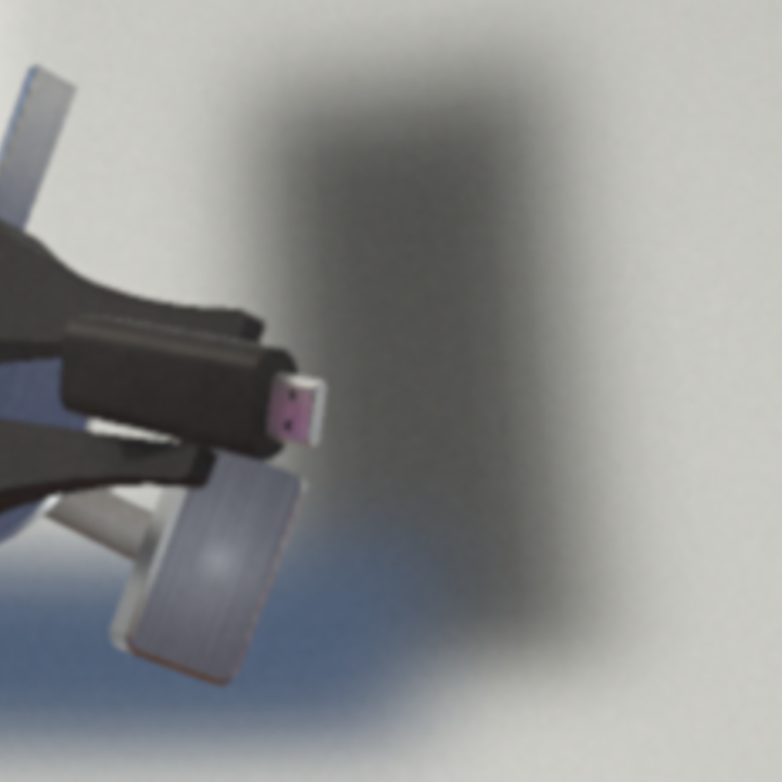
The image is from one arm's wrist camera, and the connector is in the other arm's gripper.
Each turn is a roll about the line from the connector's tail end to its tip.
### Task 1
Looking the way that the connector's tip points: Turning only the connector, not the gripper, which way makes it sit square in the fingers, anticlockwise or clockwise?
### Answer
anticlockwise

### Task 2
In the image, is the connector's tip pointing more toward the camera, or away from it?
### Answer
toward

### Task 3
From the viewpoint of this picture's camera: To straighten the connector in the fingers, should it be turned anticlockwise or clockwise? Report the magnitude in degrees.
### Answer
20 degrees clockwise

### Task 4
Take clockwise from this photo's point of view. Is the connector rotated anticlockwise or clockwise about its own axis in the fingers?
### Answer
anticlockwise

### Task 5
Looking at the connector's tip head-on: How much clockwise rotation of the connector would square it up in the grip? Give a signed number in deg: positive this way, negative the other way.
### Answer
20
